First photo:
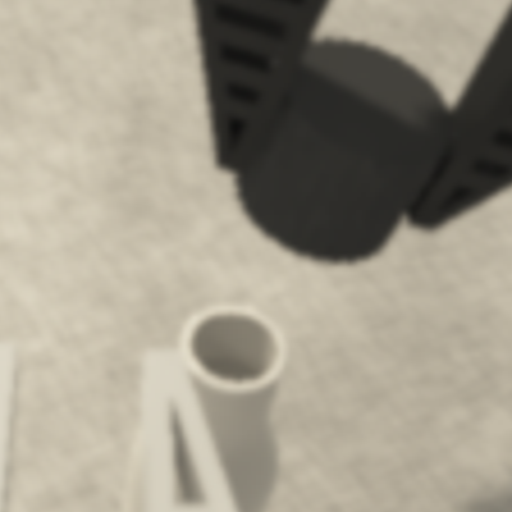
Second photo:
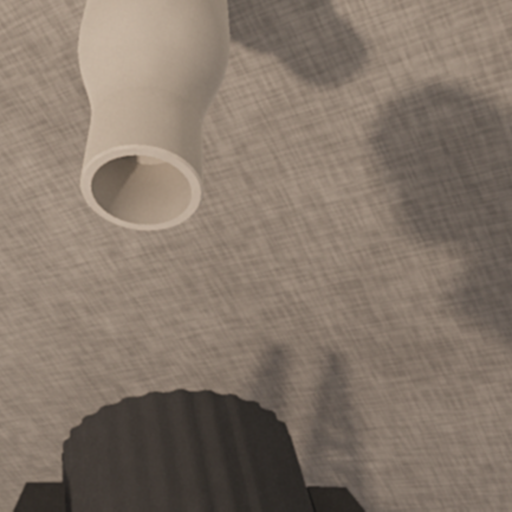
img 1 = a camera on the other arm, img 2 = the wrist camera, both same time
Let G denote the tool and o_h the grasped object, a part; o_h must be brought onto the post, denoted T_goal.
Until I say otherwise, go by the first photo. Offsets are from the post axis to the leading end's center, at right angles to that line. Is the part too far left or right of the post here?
right

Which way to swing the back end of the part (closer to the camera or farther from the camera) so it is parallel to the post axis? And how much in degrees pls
5° closer

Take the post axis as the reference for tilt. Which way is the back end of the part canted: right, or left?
It's canted right.

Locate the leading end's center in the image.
(313, 201)

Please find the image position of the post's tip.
(234, 346)

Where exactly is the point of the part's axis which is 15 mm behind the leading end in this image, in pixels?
(353, 128)

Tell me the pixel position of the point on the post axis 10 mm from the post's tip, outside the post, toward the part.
(243, 312)

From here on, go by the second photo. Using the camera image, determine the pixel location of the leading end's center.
(175, 452)

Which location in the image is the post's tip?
(140, 191)

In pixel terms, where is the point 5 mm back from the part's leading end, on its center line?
(182, 499)

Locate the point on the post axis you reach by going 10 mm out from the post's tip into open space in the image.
(136, 240)

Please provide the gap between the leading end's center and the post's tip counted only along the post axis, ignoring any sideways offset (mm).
39.6

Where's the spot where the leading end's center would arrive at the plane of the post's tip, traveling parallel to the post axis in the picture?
(180, 197)

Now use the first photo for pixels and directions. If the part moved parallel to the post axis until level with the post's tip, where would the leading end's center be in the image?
(269, 353)

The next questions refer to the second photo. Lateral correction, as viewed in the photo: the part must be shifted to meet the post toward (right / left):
Left

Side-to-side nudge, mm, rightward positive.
-6.5 mm
